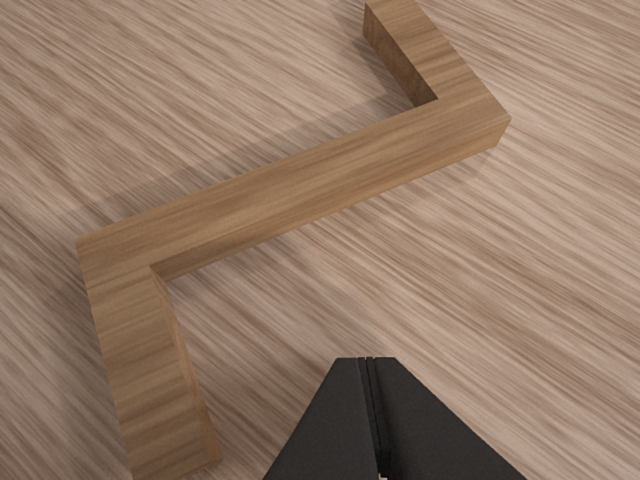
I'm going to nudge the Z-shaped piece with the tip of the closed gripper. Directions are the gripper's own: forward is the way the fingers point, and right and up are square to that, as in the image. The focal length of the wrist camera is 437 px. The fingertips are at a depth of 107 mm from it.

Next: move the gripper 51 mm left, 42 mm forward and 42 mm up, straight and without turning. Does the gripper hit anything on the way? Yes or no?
Yes

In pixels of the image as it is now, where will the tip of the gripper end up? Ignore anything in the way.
[184, 169]
